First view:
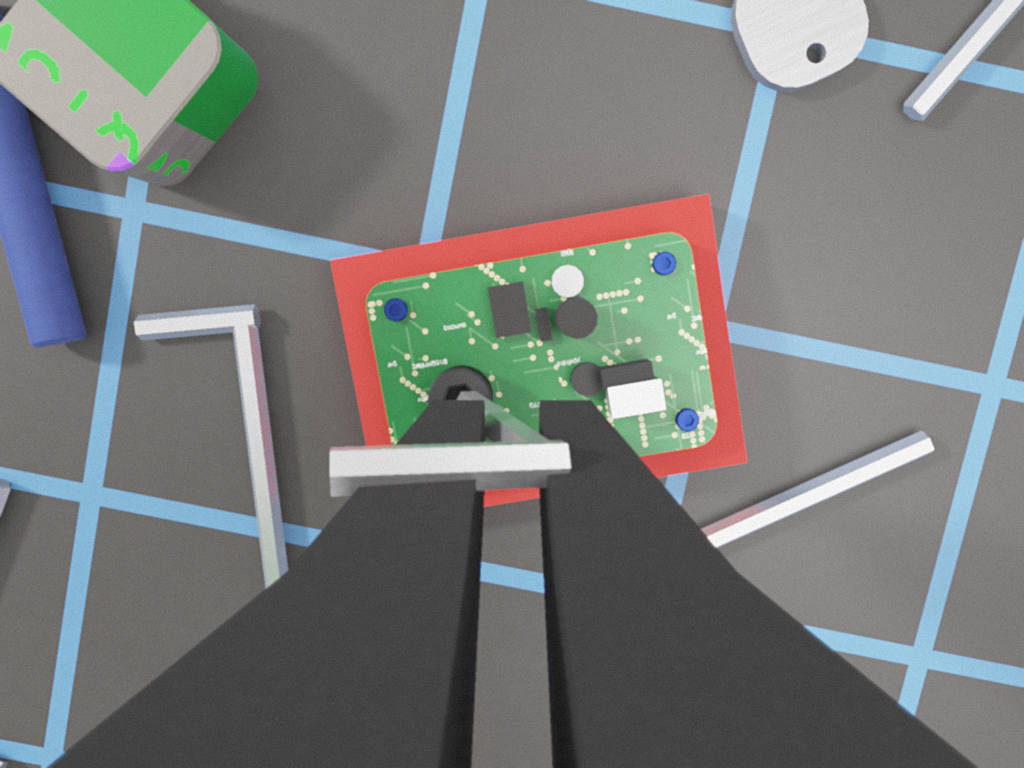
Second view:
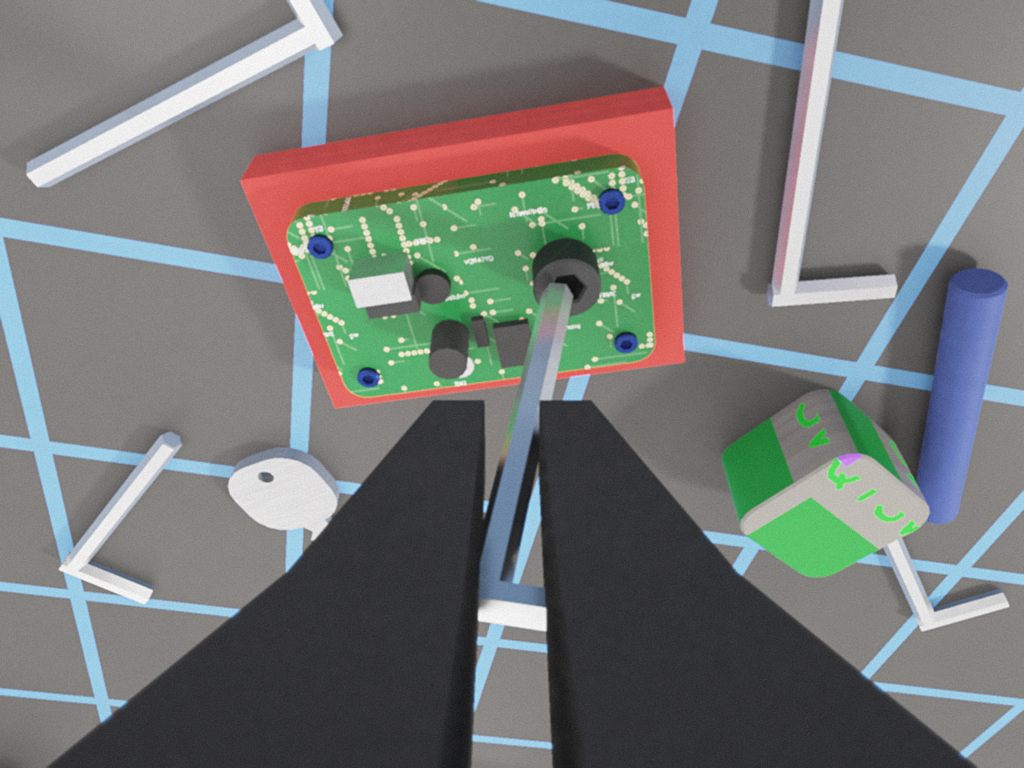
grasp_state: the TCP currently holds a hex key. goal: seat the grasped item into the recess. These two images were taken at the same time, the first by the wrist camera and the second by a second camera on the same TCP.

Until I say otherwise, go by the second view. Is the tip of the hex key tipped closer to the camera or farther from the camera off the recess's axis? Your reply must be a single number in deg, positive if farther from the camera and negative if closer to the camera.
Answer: 0

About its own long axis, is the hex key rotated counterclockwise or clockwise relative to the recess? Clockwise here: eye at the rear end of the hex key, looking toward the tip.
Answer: Clockwise
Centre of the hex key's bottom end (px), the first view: [468, 403]
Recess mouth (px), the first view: [459, 400]
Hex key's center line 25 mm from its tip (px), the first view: [489, 421]
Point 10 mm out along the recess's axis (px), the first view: [455, 408]
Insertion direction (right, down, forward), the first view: [0.00, -0.11, 0.99]
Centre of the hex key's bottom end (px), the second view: [557, 293]
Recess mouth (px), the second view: [567, 289]
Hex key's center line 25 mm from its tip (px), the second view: [534, 392]
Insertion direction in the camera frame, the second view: [0.00, -0.64, 0.77]
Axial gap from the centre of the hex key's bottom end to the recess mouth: 1.6 mm
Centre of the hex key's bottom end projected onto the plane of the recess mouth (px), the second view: [557, 288]
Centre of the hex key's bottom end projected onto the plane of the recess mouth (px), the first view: [469, 402]

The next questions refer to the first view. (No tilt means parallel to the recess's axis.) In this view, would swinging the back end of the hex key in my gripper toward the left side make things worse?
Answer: No

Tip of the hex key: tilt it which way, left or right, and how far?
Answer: 10° to the right
